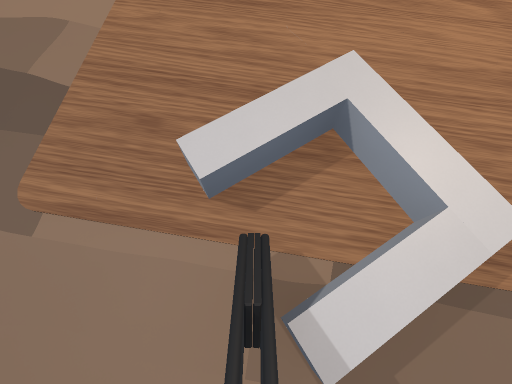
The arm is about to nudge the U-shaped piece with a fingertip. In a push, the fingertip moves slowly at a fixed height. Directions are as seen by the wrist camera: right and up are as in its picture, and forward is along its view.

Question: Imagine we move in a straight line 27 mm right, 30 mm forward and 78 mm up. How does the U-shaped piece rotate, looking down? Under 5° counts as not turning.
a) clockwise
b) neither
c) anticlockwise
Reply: a
